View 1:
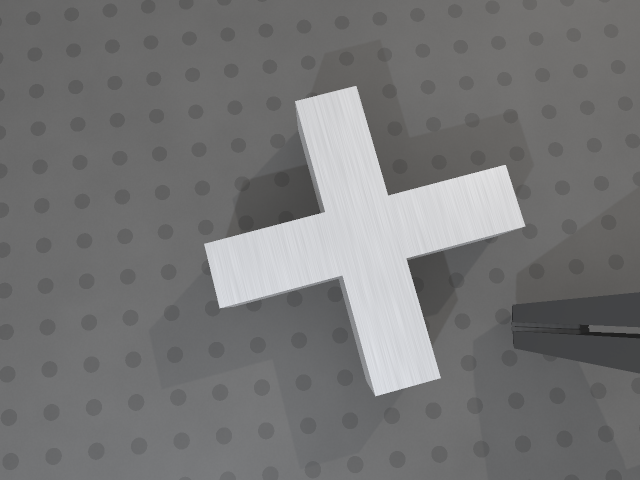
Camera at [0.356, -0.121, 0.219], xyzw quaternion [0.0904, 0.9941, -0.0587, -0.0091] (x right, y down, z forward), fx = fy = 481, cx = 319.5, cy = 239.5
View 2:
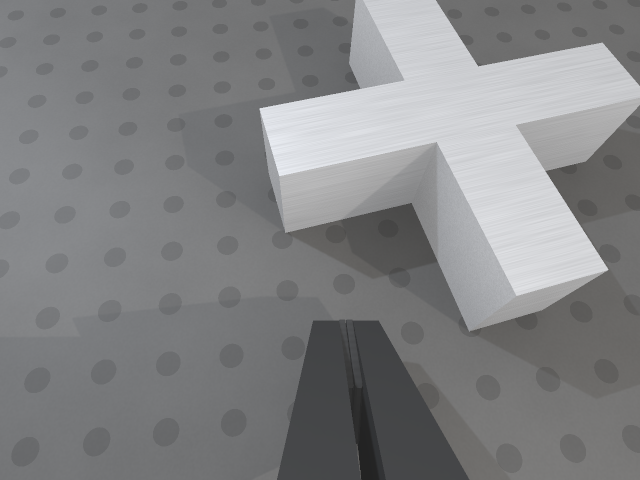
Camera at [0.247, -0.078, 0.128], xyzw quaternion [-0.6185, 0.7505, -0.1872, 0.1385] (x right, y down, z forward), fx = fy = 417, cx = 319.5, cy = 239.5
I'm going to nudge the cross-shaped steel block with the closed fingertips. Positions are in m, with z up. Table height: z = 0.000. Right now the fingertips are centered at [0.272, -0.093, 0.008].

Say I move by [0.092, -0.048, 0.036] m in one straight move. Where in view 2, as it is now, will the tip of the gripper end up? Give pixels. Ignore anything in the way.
[435, 6]

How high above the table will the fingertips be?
0.044 m

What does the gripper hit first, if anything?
The cross-shaped steel block

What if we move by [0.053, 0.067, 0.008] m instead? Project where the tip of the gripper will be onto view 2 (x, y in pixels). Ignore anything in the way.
[94, 210]

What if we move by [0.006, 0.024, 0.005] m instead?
[254, 335]

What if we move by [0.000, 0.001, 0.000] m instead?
[341, 345]

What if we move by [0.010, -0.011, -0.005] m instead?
[370, 310]
